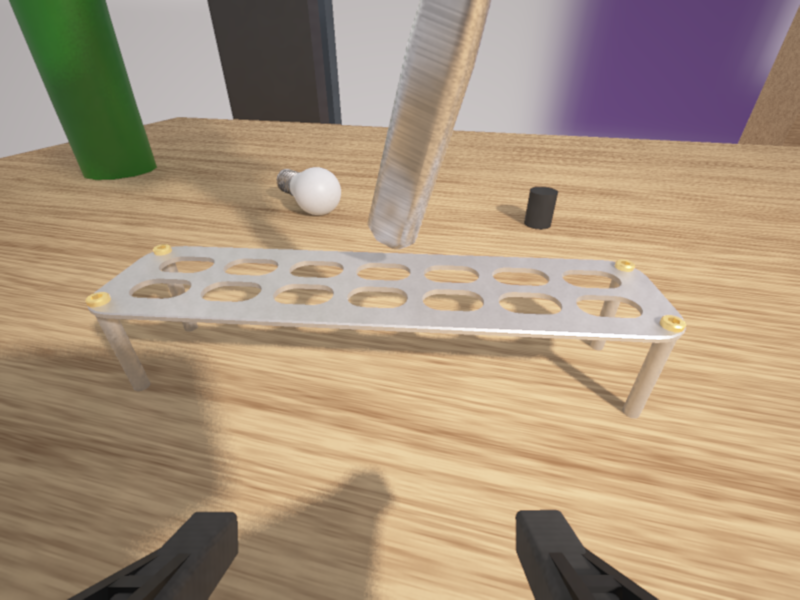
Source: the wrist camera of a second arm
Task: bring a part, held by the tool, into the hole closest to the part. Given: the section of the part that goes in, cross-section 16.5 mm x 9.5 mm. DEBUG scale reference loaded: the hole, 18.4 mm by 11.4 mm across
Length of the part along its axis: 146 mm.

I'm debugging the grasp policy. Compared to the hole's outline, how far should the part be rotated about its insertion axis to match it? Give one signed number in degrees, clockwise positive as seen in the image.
-22°
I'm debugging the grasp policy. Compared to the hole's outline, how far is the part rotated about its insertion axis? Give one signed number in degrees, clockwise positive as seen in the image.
22°
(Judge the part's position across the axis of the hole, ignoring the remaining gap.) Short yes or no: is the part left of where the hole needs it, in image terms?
No
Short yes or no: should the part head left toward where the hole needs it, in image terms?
Yes
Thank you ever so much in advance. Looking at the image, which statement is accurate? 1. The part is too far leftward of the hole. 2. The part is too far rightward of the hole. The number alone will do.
2
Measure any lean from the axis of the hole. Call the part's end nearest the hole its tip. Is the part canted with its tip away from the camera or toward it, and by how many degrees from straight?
Tip away from the camera, 12°
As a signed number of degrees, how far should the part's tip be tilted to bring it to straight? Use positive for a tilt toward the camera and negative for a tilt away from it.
+12°
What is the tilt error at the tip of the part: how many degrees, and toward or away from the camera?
12° away from the camera
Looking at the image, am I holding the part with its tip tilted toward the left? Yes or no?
Yes
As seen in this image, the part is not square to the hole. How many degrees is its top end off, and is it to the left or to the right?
13 degrees, to the right
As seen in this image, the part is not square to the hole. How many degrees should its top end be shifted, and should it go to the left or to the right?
13 degrees, to the left
